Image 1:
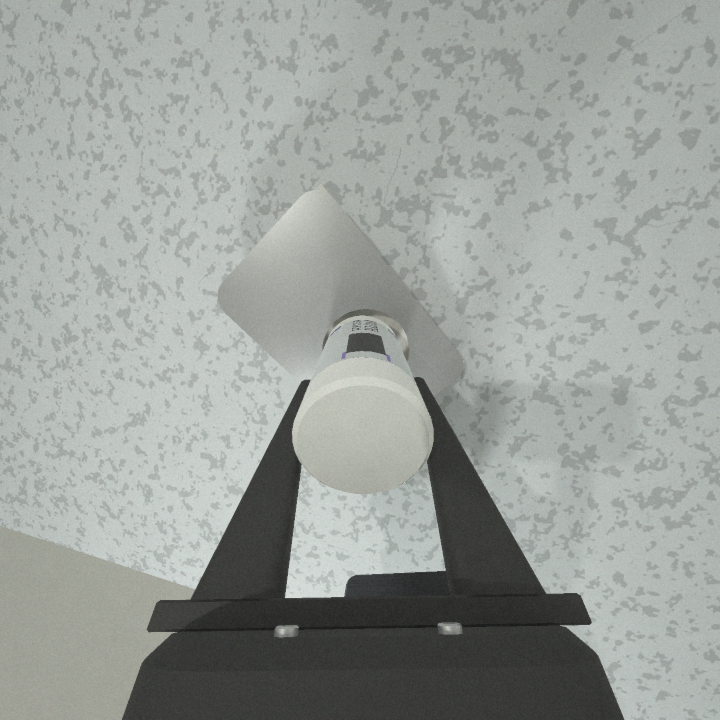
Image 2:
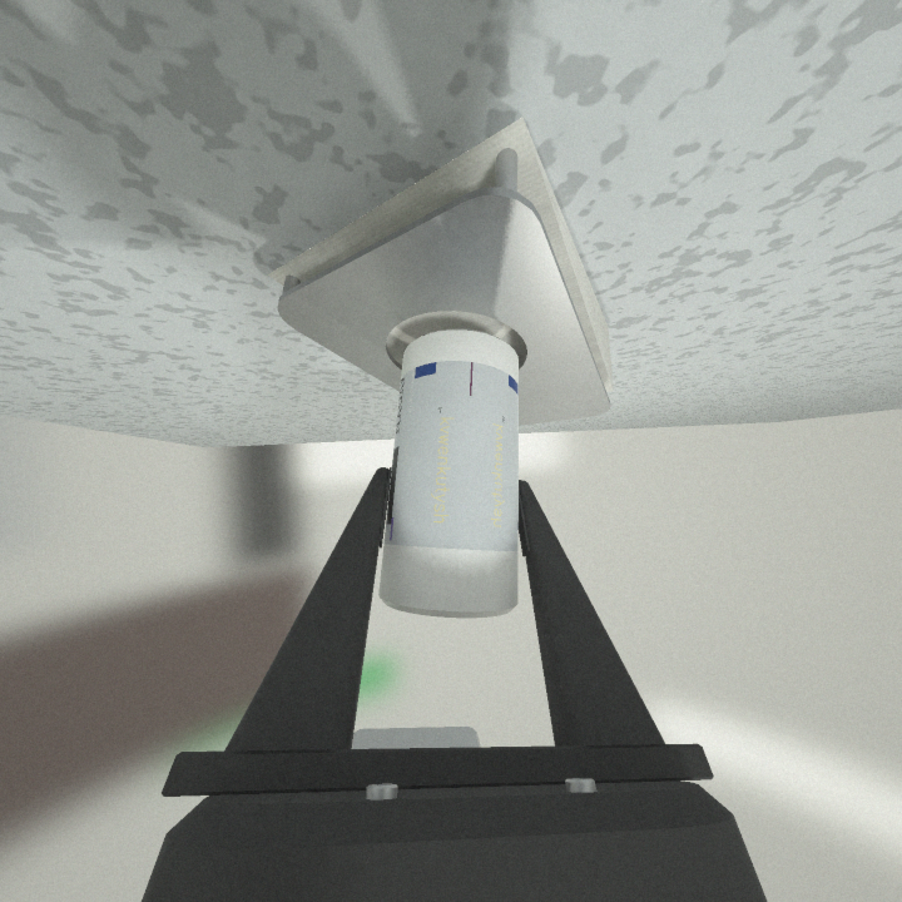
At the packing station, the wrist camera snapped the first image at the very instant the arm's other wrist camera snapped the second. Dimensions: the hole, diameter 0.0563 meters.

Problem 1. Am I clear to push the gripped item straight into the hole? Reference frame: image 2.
Yes. It's lined up and straight, so slide it straight in.
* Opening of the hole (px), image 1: (365, 352)
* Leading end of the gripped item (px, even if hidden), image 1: (362, 350)
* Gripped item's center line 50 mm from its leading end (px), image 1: (362, 385)
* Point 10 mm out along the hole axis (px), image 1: (366, 358)
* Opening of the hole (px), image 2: (456, 356)
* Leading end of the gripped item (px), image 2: (460, 360)
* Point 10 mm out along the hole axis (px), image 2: (454, 379)
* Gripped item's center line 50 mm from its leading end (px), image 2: (454, 481)
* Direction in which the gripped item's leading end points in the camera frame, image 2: [0.06, -0.96, 0.26]
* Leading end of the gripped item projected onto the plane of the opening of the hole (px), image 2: (460, 359)
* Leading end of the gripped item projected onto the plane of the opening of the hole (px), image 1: (362, 350)
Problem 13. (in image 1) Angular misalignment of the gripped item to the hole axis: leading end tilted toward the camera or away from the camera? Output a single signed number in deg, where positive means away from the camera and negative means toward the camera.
-0.7
